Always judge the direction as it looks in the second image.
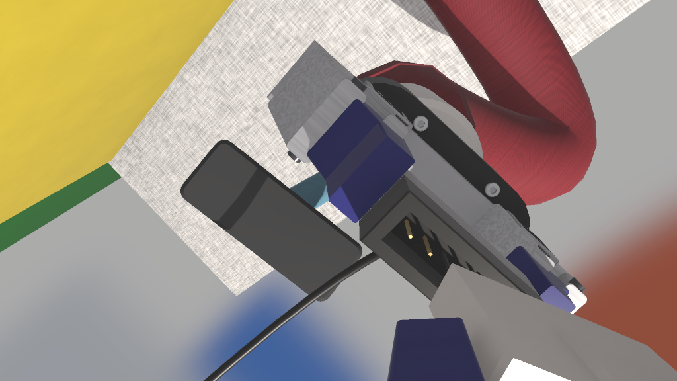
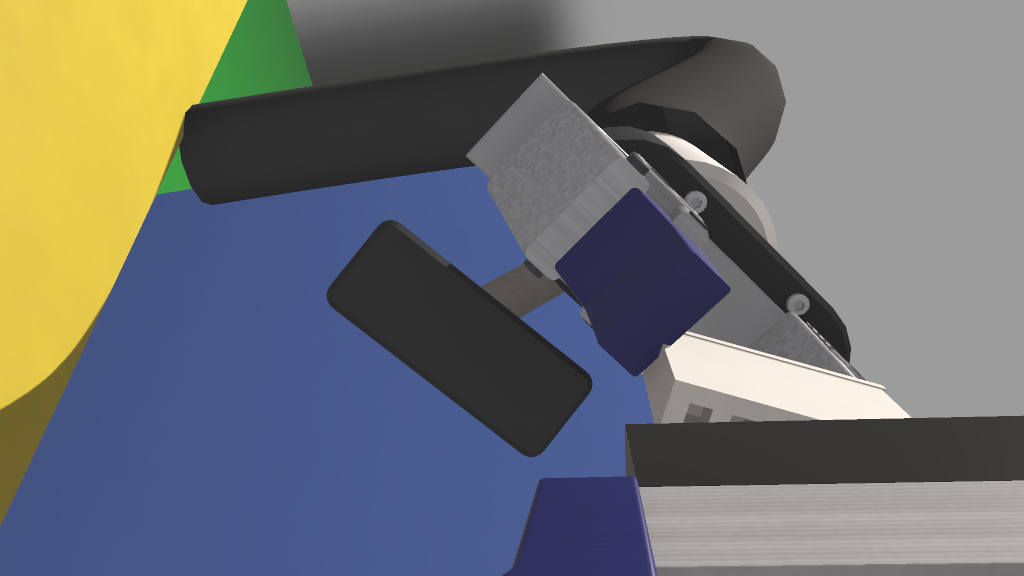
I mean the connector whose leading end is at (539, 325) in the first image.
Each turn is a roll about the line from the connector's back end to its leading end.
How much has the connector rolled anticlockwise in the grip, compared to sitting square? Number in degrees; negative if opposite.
29
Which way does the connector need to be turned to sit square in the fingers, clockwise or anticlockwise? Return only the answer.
Clockwise
